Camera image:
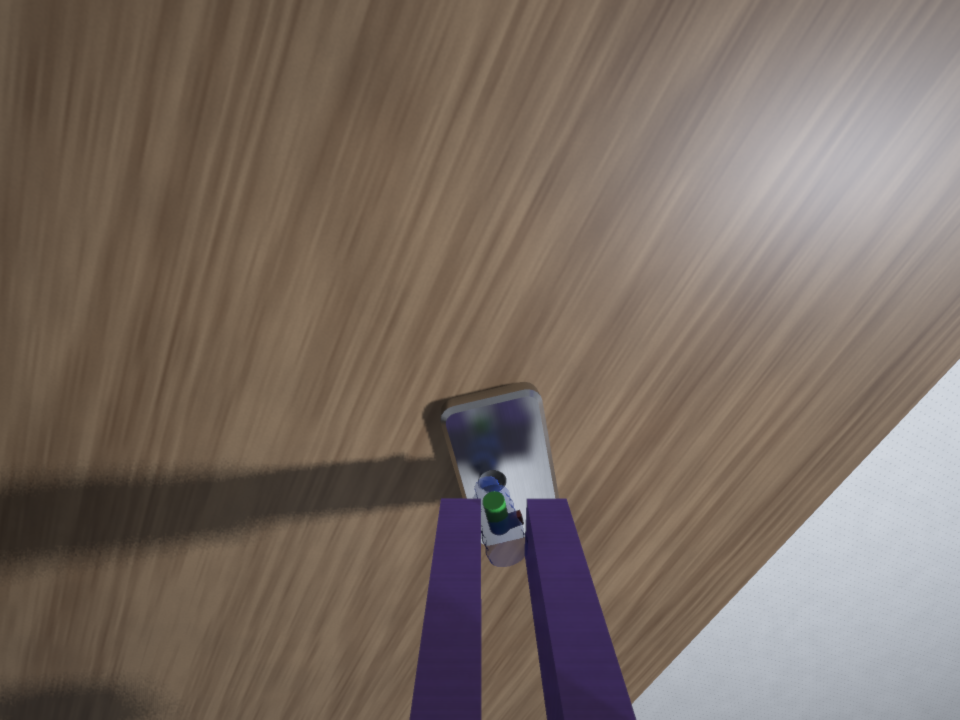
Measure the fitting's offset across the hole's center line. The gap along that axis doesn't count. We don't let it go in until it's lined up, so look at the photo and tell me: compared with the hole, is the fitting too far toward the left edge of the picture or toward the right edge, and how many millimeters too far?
Toward the left edge, 2.7 mm
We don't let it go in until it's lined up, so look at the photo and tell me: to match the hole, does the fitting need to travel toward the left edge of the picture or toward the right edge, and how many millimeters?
Toward the right edge, 2.7 mm
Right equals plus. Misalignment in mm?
-2.7 mm
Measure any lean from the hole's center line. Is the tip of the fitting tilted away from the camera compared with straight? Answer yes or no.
no
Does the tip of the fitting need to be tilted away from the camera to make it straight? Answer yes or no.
yes
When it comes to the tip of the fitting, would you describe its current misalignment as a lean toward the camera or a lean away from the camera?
Toward
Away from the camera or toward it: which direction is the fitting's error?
Toward the camera.
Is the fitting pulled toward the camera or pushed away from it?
pulled
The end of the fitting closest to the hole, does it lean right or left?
It leans left.
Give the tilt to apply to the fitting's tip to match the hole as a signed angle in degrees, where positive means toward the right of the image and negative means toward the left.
+7°
